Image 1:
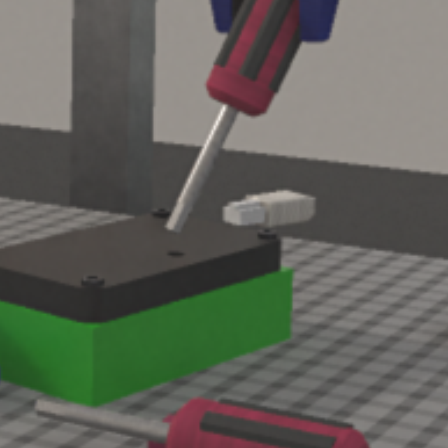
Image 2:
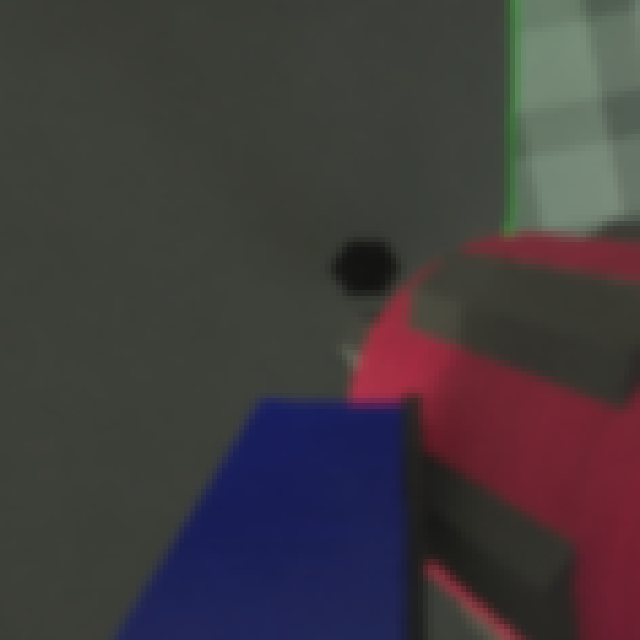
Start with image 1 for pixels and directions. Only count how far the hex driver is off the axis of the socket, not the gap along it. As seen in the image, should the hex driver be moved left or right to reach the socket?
Right

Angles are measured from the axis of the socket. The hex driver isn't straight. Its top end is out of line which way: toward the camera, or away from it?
away

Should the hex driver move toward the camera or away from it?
away

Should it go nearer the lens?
No

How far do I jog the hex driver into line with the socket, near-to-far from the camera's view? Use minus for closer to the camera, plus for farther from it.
+2.4 mm

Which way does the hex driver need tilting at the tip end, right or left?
Right

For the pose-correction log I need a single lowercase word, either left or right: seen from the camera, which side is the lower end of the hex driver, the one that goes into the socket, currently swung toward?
left
